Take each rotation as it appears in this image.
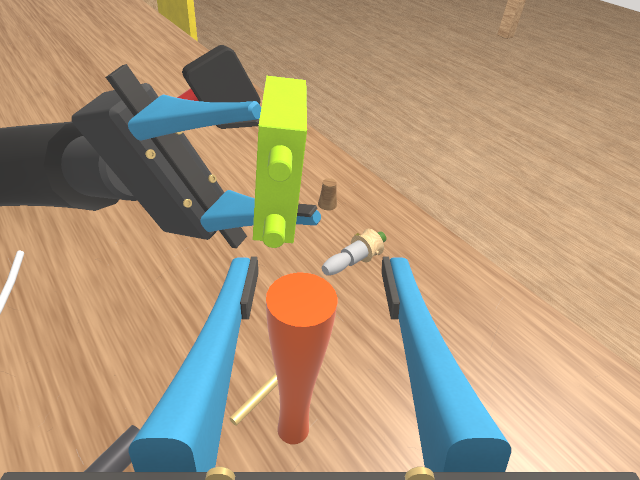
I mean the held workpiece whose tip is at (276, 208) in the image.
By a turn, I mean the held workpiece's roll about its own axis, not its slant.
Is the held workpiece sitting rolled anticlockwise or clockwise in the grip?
clockwise
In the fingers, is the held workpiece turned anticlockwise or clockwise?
clockwise
